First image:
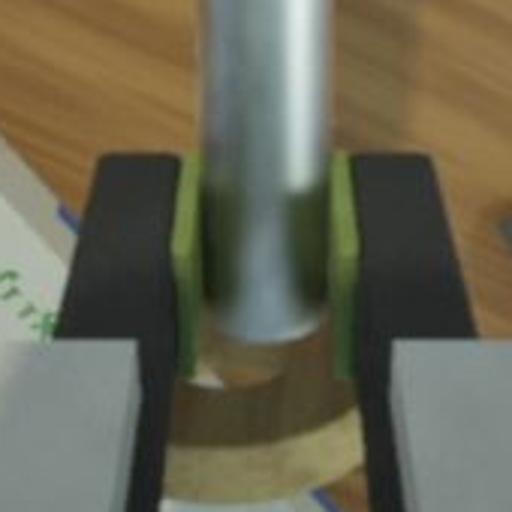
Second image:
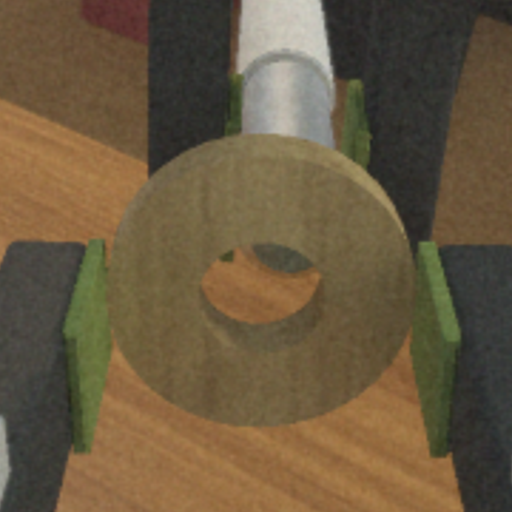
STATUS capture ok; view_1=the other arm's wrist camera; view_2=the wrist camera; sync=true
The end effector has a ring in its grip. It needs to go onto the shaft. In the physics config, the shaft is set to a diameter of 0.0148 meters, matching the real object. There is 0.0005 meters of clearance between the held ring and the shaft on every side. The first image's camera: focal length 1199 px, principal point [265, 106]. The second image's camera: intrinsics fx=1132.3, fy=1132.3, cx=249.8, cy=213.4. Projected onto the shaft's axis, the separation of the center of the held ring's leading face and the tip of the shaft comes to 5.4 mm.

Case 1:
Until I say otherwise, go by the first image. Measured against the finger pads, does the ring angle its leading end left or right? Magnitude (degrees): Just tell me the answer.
left, 2.4°

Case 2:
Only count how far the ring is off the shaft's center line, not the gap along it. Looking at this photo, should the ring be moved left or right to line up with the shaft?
It should be moved right.

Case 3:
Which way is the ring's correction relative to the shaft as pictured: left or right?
Right

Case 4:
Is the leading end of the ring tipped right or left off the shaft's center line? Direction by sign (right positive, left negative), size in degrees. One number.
-2.4

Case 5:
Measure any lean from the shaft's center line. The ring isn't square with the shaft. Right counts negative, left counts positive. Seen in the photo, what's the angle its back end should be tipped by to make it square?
2.4°

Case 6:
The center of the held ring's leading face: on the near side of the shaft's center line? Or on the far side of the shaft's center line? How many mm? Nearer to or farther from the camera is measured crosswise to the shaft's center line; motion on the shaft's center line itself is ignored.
far side, 2.4 mm

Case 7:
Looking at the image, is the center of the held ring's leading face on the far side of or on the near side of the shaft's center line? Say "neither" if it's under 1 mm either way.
far side
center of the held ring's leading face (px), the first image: [232, 350]
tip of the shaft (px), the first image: [265, 322]
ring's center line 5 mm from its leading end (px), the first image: [234, 386]
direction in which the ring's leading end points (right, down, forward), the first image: [-0.04, -0.94, -0.35]
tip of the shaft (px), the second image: [290, 237]
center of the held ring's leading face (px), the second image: [259, 270]
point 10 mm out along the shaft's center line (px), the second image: [292, 273]
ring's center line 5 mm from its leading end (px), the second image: [261, 289]
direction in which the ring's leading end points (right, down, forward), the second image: [-0.03, -0.43, 0.90]
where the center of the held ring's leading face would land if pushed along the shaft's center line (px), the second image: [259, 251]
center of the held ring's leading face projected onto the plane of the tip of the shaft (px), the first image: [232, 311]

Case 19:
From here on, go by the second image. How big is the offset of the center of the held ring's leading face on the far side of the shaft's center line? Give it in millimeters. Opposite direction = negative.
2.0

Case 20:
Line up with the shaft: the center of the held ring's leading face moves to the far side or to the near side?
near side
